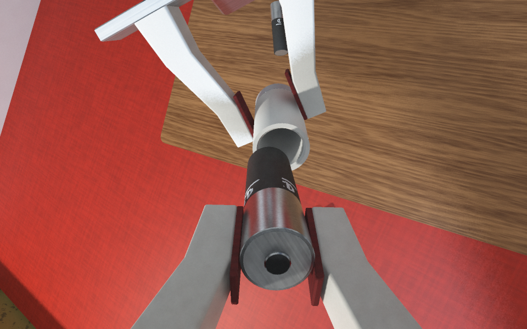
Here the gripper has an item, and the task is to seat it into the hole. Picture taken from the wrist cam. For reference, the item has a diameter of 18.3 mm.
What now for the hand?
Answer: Swing the item's back end 2° left and 13° away from the camera, pivoting on its tip. Shift the item 6 mm right and 5 mm toward the camera. Then push it straight in.
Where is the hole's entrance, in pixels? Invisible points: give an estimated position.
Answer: [281, 149]
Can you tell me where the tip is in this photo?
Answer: [268, 166]
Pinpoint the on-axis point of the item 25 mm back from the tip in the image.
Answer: [270, 191]
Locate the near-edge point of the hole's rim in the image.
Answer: [280, 129]
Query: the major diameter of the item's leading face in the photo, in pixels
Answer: 42
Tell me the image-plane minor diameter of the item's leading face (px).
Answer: 39
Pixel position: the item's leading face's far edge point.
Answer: [269, 186]
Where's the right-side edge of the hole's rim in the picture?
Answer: [303, 148]
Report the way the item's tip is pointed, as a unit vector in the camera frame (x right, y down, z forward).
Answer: [-0.02, -0.34, 0.94]
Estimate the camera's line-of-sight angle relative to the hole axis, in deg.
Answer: 31
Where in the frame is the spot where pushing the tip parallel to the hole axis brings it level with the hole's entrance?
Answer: [268, 158]
